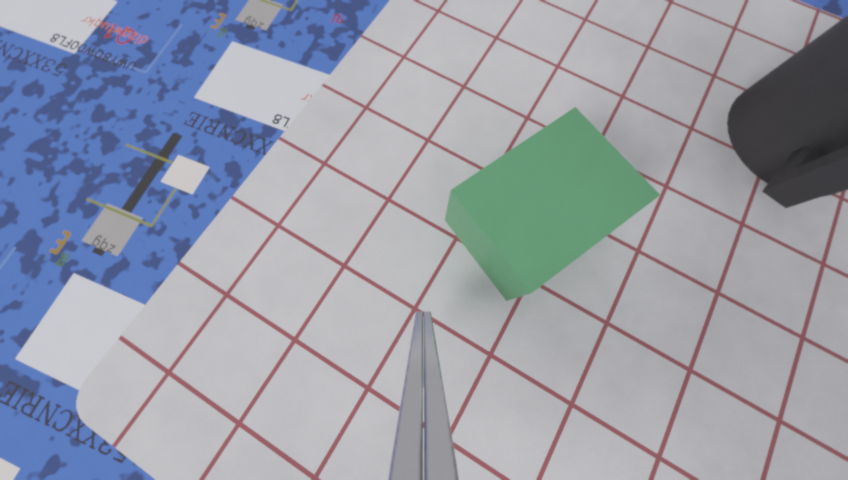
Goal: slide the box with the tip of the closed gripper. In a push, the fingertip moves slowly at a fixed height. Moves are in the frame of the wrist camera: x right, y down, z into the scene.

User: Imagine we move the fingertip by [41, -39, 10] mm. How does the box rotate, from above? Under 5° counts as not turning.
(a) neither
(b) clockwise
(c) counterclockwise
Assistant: a

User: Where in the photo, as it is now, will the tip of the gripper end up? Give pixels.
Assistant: [516, 227]

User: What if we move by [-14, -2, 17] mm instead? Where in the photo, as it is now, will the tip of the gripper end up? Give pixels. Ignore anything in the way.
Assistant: [392, 308]

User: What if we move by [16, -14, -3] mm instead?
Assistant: [464, 288]

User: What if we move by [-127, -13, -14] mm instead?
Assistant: [73, 296]

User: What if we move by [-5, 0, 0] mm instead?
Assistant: [411, 322]

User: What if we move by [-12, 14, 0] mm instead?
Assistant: [394, 356]

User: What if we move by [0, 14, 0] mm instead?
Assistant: [423, 357]
